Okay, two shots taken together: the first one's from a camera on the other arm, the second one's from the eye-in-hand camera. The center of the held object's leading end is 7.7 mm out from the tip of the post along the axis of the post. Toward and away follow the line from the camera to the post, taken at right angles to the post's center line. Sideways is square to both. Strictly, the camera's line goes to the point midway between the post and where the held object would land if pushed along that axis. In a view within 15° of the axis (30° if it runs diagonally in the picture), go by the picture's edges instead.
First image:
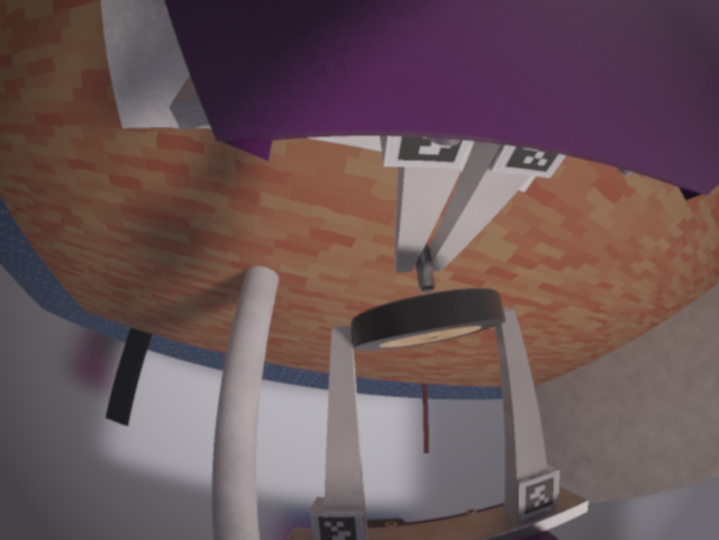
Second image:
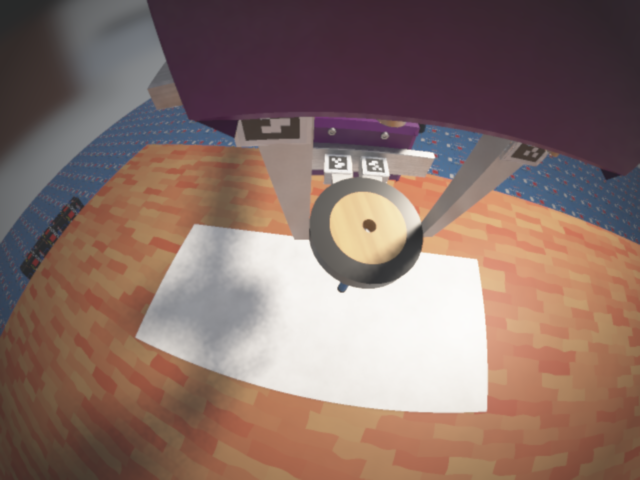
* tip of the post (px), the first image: x=427, y=291
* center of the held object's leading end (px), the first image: x=425, y=310
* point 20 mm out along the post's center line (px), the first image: x=434, y=346
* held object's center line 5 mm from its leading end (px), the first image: x=428, y=325
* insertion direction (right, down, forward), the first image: [-0.07, -0.94, 0.34]
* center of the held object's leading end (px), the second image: x=364, y=234
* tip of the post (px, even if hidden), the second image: x=366, y=246
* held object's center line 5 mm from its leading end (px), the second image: x=366, y=230
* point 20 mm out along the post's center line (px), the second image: x=375, y=229
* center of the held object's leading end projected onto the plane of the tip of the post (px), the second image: x=360, y=241
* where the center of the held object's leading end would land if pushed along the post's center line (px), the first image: x=422, y=289
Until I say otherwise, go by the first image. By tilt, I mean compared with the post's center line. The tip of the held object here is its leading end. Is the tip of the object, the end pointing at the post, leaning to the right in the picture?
No
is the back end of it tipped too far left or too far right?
right
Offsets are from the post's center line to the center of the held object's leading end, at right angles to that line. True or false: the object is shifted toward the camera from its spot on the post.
True
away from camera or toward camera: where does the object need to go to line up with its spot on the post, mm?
away from camera, 3.4 mm
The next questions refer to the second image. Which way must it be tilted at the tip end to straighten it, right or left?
right
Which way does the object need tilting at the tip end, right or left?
Right
